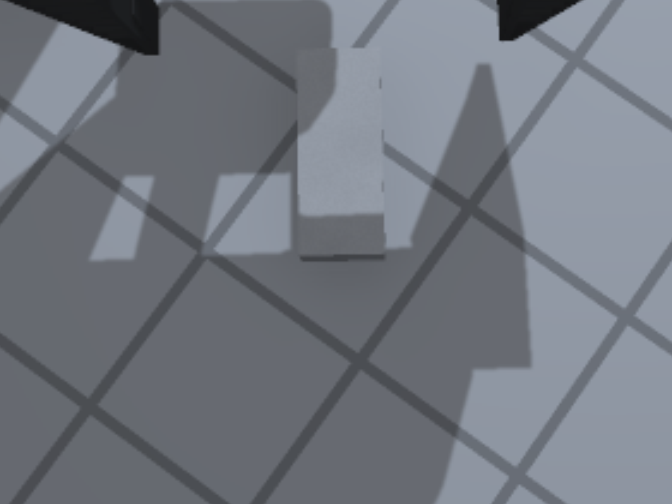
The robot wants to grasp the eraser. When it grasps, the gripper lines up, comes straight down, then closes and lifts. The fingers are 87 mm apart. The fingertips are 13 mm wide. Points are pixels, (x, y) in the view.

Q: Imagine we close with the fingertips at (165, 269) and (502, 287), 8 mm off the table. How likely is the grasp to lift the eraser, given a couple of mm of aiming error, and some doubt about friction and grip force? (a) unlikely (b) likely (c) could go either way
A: c
